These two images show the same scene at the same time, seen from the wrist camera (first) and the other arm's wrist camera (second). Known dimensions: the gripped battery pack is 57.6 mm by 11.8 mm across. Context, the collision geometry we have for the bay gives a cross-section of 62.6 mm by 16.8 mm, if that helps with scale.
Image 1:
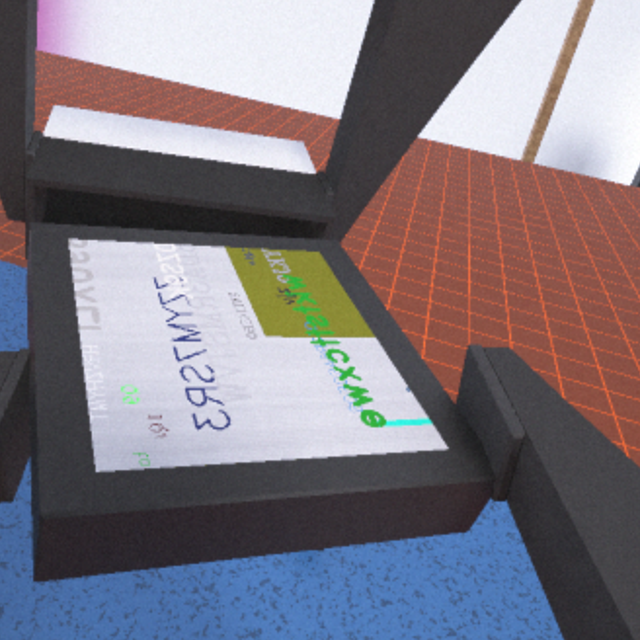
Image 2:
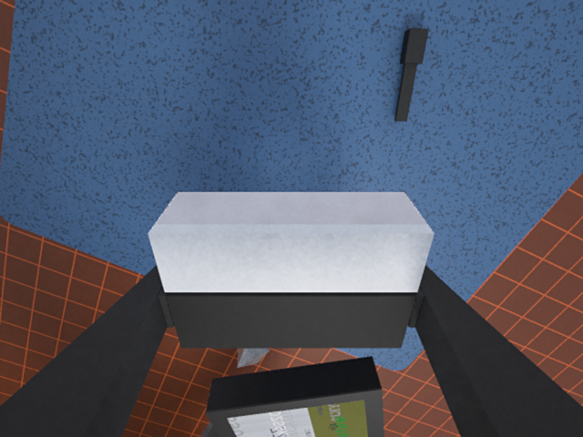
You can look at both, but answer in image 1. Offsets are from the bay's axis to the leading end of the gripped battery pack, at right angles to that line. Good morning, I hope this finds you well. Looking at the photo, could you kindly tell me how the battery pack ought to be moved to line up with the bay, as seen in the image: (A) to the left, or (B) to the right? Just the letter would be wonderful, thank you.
A

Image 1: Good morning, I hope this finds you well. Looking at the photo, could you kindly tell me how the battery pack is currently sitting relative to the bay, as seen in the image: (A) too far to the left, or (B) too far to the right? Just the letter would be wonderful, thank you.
B

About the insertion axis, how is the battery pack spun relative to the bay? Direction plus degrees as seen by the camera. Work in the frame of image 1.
CW 2°

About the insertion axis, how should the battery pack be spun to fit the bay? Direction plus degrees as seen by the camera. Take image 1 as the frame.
CCW 2°

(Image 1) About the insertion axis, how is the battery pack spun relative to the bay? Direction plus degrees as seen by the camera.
CW 2°

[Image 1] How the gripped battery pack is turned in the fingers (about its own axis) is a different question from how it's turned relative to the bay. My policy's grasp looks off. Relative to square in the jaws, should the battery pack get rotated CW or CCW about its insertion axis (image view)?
CCW

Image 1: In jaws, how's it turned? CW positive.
+15°

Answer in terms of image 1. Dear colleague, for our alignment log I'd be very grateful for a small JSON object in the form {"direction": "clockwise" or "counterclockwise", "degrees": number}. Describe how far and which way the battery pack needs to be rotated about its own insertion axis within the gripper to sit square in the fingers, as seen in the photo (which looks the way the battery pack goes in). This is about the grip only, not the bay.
{"direction": "counterclockwise", "degrees": 15}

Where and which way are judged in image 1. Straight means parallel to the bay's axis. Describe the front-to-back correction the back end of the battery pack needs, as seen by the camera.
Leaning toward the camera

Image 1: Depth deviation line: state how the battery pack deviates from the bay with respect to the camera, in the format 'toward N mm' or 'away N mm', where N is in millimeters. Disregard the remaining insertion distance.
toward 8.2 mm

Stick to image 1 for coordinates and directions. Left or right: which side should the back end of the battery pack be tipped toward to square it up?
Left
